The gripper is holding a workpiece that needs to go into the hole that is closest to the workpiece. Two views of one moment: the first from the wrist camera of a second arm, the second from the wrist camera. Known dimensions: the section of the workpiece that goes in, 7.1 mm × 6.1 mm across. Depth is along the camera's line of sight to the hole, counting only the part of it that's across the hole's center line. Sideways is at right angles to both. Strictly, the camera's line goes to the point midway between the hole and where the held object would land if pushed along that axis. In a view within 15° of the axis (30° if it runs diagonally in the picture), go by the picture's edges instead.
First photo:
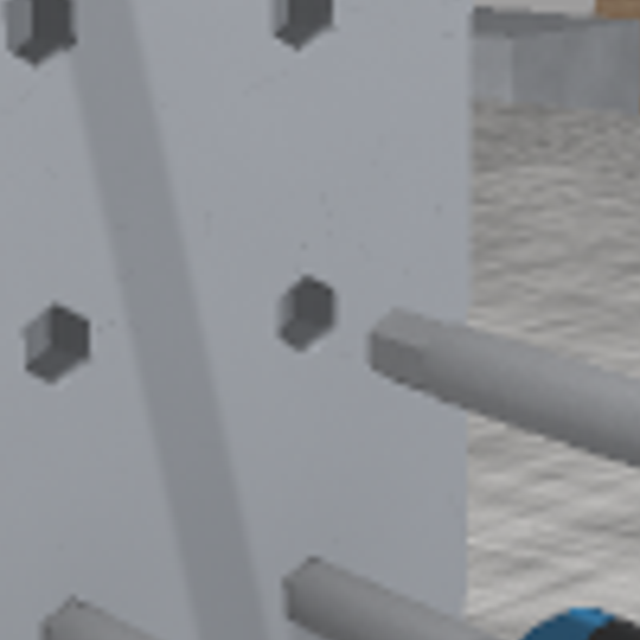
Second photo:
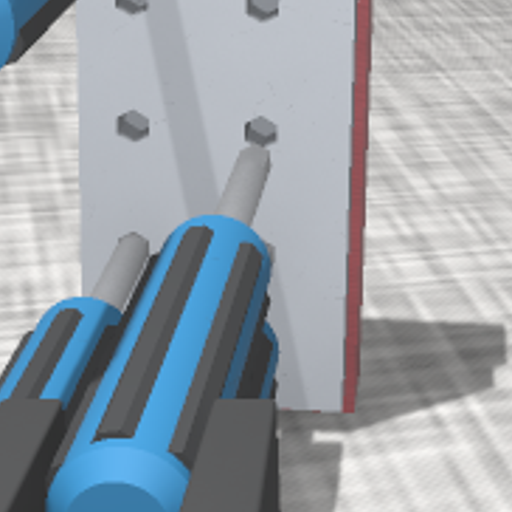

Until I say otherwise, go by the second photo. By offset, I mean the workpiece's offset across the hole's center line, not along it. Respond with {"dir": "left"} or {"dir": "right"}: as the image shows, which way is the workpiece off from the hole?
{"dir": "right"}
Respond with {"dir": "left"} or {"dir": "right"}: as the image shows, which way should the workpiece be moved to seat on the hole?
{"dir": "left"}
